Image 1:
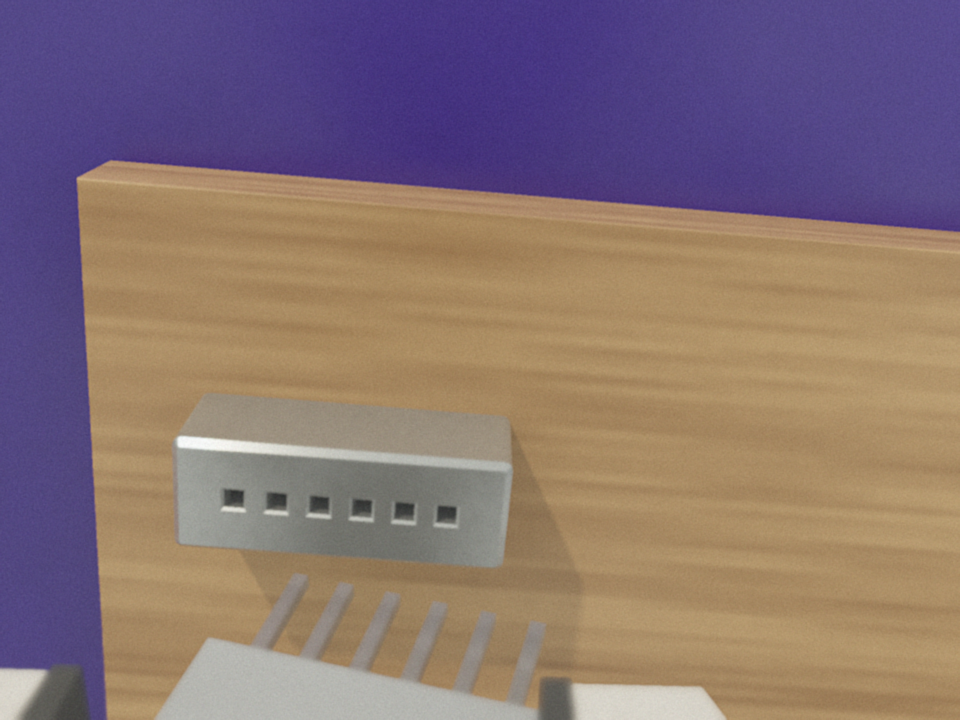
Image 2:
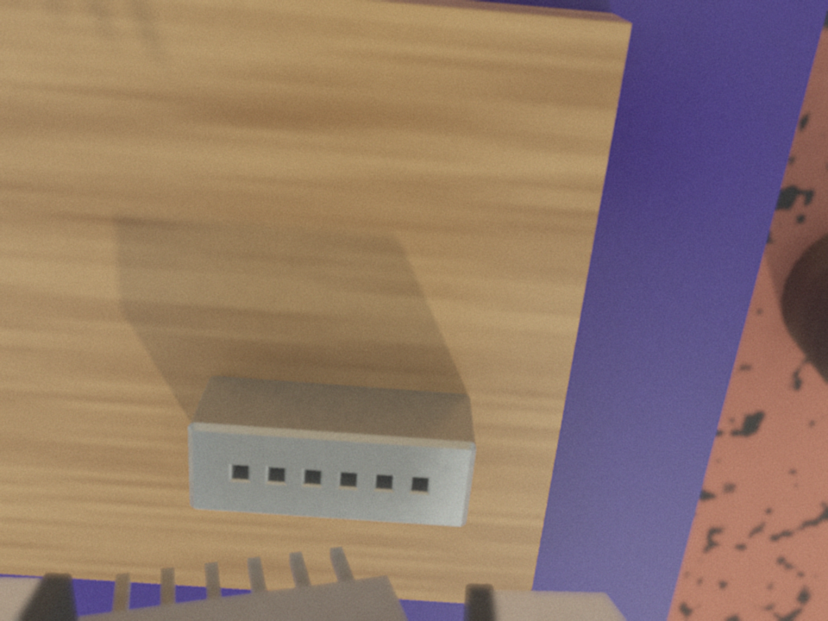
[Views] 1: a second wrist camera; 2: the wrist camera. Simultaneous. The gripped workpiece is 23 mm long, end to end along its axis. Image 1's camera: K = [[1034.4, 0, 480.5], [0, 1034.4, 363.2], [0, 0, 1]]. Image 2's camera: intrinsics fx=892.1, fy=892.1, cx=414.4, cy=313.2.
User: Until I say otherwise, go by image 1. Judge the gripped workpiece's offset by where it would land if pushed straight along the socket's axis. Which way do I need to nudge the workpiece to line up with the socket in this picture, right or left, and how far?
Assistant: Left, 5.1 mm
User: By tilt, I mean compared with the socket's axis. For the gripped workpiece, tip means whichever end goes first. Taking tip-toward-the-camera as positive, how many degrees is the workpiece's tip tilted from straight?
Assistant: 14 degrees
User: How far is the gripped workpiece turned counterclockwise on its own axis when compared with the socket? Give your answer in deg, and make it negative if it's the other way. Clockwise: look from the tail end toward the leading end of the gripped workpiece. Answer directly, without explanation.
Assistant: 3
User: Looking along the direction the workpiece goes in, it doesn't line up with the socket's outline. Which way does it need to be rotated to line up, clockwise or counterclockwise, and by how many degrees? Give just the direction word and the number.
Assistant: clockwise 3
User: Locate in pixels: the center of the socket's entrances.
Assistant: (340, 508)
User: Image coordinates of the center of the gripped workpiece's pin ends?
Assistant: (416, 603)
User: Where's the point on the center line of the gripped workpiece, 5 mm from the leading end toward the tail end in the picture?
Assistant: (383, 677)
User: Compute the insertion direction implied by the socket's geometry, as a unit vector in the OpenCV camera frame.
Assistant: [0.00, -0.36, 0.93]
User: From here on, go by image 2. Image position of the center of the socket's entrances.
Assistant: (330, 479)
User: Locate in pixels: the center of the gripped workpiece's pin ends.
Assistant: (232, 565)
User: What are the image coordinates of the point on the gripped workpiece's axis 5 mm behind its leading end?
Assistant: (239, 610)
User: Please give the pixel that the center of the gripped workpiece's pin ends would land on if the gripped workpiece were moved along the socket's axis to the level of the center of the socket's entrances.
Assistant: (257, 476)
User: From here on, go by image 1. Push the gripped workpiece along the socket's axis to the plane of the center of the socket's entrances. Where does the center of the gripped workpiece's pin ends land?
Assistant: (426, 512)
